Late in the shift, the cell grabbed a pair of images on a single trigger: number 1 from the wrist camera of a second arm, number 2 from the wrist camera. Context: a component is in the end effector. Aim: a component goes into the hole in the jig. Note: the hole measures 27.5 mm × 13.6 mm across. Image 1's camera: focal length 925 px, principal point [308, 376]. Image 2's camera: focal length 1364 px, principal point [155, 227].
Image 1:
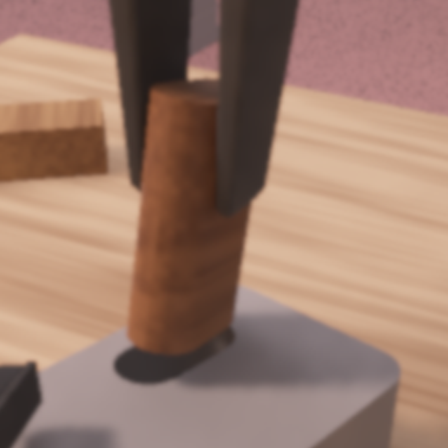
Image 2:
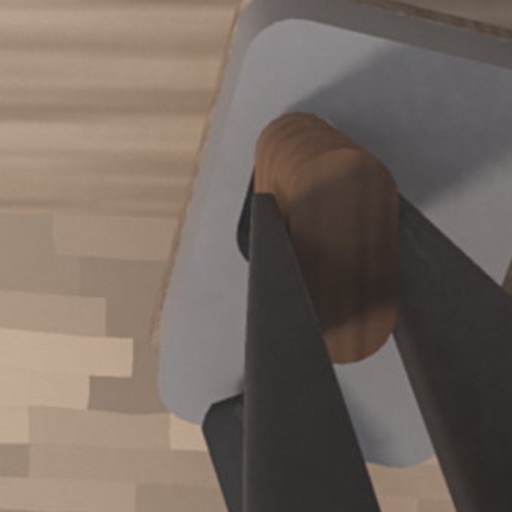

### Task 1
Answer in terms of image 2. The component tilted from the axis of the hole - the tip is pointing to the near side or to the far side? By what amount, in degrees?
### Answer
Far side, 9°
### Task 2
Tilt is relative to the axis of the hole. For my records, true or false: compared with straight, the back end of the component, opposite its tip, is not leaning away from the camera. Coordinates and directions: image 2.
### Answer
True
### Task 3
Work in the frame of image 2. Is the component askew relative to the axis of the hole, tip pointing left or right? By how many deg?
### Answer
Left, 5°
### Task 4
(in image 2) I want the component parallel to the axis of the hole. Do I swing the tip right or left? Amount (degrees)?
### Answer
Right, 5°
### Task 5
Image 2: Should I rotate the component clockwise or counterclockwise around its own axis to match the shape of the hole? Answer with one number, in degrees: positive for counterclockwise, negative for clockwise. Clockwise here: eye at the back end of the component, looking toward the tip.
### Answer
-14
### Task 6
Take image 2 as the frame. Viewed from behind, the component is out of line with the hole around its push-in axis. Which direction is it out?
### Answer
Counterclockwise
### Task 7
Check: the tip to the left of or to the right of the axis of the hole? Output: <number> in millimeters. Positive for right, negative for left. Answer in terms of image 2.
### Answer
1
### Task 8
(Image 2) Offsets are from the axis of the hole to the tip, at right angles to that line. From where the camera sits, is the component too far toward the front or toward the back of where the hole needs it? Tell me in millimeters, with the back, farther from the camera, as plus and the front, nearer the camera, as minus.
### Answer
-1 mm
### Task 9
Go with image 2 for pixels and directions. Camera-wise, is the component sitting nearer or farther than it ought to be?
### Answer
nearer
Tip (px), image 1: [182, 326]
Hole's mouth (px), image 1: [176, 349]
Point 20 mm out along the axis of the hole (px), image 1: [174, 256]
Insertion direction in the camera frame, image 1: [-0.07, 0.82, 0.57]
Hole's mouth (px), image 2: [290, 195]
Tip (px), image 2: [297, 199]
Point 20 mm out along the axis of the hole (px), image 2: [300, 241]
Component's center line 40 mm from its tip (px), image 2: [338, 251]
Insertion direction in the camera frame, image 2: [0.02, -0.36, 0.93]
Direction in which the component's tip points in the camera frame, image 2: [-0.03, -0.19, 0.98]
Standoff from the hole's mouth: 5 mm
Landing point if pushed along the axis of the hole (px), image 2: [295, 189]
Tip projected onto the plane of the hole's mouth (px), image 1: [182, 347]
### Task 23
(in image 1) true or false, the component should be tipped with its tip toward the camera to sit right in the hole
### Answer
false
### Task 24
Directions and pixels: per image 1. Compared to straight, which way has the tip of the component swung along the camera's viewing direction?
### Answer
Toward the camera
